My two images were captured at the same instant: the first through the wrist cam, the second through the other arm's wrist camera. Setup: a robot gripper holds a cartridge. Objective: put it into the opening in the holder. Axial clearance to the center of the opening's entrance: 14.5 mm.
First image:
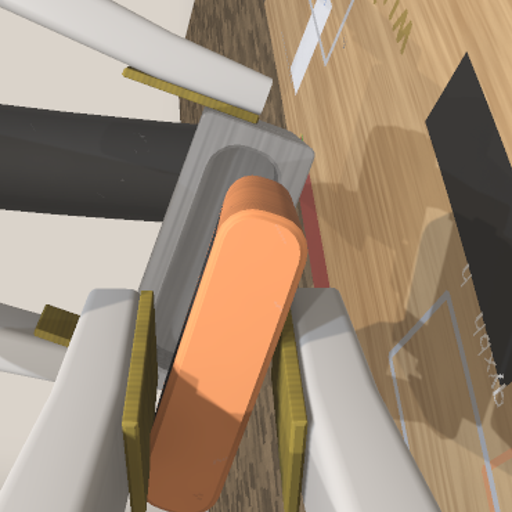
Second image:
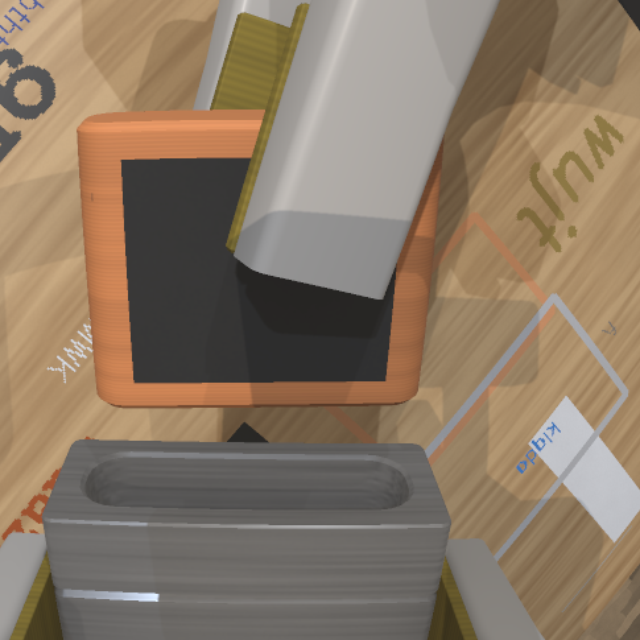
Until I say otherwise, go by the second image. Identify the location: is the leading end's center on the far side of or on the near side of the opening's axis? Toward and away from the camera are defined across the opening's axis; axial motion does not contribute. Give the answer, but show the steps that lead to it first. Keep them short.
The second image: leading end at (258, 390), opening at (247, 480)
The first image: leading end at (227, 298), opening at (210, 266)
Let g be the gap along the axis, d the offset away from the second image's camera, and s the offset to the right in the second image
s ≈ 1.6 mm
In the second image it looks 14.5 mm out along the axis: 0.84 g + 0.54 d = 14.5
In the first image it looks 3.5 mm across the axis (right is positive): 0.94 d - 0.33 s = 3.5
Solving: g = 14.5 mm, d = 4.3 mm
Final answer: Far side
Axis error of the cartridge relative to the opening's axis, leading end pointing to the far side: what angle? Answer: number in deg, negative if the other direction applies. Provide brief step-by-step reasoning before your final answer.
Leading end at (258, 390)
30 mm back along its center line: (260, 208)
If it were straight, that would be at (261, 206)
The difference has a component of 2.1 px to the near side
At about 1.35 px/mm, that's 2.1 / 1.35 = 1.6 mm
Its back end leans asin(1.6 / 30) = 3° that way, so its leading end points to the far side
Final answer: 3
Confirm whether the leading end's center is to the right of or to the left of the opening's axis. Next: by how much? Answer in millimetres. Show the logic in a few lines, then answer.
Leading end at (258, 390), opening at (247, 480)
Gap along the axis ≈ 14.5 mm
Pushed straight in, it lands at (256, 466)
Its miss has a component of 9.3 px right
Scale that way ≈ 5.95 px/mm
Offset = 9.3 / 5.95 = 1.6 mm
Final answer: Right, 1.6 mm
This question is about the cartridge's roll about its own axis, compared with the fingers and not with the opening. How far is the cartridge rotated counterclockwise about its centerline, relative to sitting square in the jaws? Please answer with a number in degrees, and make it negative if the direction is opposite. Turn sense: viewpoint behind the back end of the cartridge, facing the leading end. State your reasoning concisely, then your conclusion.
Across its leading end, its midline runs from (105, 391) to (407, 388)
Square in the fingers, that would run from (106, 415) to (391, 367)
So it's rolled about 18° clockwise
Final answer: -18
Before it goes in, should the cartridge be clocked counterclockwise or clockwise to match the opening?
clockwise
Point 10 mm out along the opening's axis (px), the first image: (210, 278)
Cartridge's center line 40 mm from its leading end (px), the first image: (218, 368)
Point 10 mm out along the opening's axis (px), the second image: (247, 427)
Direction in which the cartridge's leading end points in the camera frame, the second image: [0.00, 0.88, 0.47]
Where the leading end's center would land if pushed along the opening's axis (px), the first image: (226, 279)
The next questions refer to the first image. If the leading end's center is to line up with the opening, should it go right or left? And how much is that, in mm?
Left, 3.4 mm
